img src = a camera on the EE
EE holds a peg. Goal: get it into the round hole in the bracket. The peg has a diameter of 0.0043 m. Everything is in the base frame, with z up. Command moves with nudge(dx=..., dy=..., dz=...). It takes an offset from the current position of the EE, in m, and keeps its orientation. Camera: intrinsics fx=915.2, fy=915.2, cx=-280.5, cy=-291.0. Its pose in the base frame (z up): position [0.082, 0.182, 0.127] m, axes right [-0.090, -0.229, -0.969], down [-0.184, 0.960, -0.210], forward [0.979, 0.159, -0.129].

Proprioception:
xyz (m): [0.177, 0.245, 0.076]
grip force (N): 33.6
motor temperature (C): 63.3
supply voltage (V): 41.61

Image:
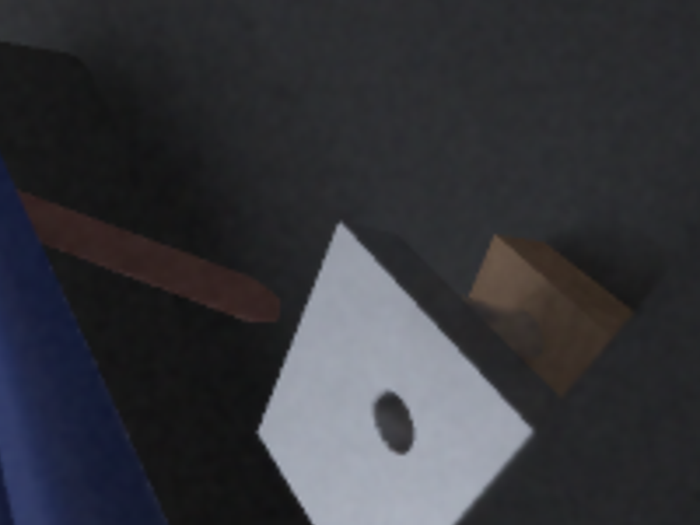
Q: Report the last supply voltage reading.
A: 41.61 V
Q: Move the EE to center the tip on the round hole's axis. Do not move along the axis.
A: nudge(dx=-0.005, dy=0.006, dz=0.001)
